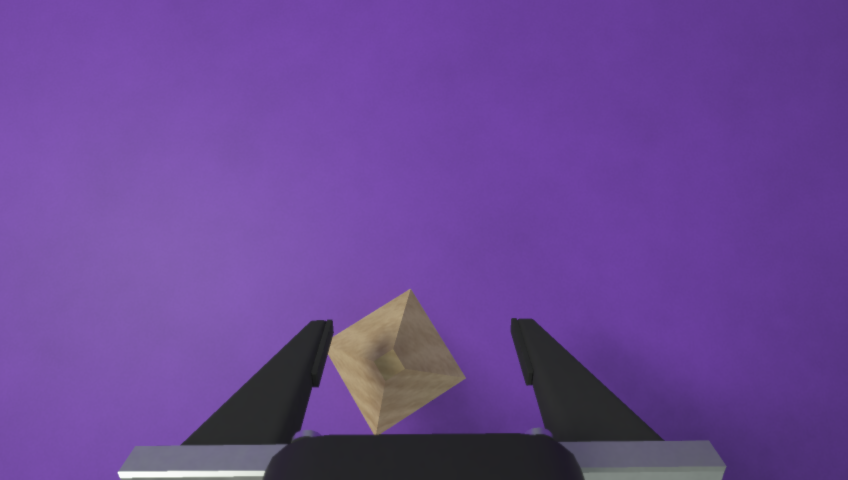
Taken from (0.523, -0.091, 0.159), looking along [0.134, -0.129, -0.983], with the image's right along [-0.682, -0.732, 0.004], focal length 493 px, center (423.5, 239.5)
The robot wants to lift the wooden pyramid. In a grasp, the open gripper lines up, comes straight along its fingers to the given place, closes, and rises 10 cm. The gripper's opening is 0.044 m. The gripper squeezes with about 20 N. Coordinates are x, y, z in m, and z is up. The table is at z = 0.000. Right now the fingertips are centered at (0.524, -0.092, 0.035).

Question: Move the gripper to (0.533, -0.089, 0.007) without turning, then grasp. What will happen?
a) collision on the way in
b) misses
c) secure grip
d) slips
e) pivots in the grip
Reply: d

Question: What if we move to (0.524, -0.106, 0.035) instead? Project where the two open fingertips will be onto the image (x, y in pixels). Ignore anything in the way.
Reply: (376, 286) and (550, 284)

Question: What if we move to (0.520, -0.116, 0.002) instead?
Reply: (418, 285) and (556, 284)
